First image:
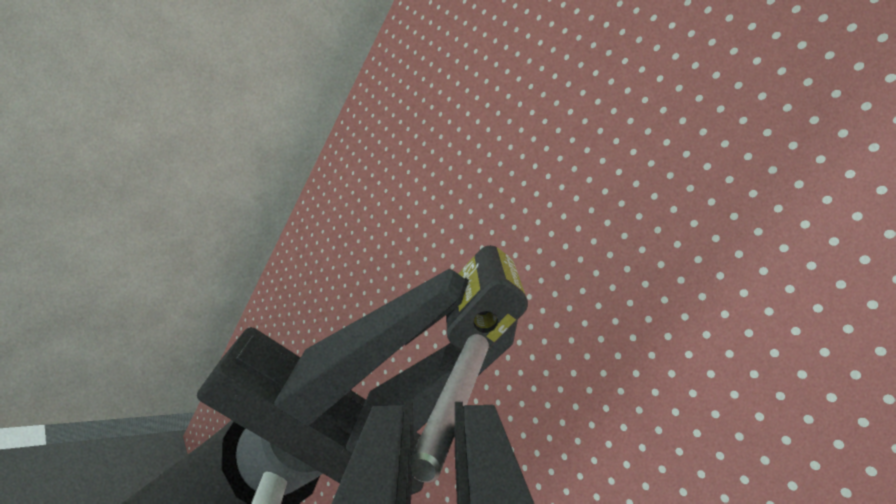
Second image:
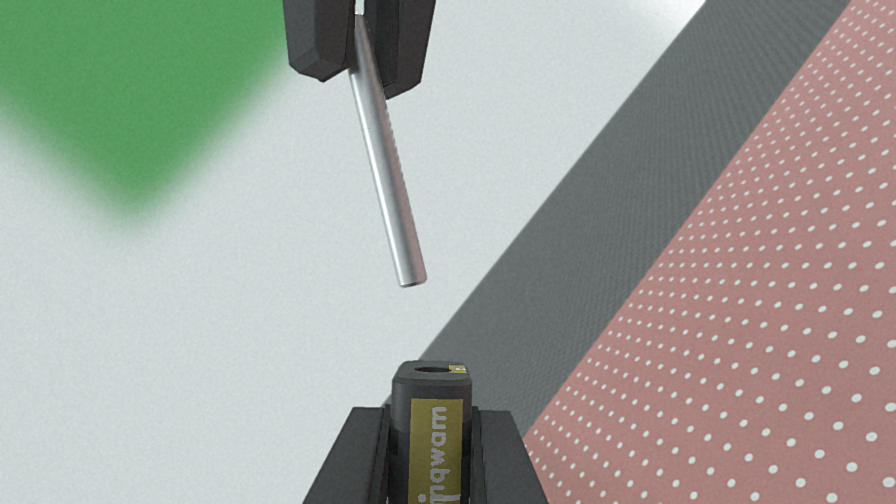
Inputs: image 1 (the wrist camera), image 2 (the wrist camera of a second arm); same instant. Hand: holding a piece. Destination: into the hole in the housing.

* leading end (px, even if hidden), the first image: (477, 343)
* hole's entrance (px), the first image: (485, 322)
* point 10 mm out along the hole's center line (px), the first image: (488, 336)
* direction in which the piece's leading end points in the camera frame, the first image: [0.23, -0.25, 0.94]
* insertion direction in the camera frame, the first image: [-0.02, -0.36, 0.93]
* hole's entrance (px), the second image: (433, 369)
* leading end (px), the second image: (413, 285)
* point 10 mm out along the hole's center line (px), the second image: (434, 326)
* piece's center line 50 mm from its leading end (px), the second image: (364, 75)
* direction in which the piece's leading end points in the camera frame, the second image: [0.23, 0.97, 0.02]
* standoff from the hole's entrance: 19.3 mm
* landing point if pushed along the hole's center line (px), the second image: (411, 369)
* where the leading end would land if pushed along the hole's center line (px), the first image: (473, 315)
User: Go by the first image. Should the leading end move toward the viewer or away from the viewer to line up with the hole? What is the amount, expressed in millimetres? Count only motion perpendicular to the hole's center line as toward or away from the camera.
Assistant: away, 3.5 mm
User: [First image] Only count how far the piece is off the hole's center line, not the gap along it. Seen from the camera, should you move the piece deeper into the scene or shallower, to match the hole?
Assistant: Deeper
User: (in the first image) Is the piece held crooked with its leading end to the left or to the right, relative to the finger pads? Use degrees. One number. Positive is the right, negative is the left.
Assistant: 14.5
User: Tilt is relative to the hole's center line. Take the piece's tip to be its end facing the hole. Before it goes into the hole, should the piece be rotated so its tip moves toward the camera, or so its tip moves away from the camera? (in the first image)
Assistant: It should be rotated so its tip moves toward the camera.
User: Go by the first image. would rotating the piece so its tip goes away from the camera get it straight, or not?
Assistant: no
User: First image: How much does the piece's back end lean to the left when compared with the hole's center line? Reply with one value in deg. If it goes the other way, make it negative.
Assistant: 13.3
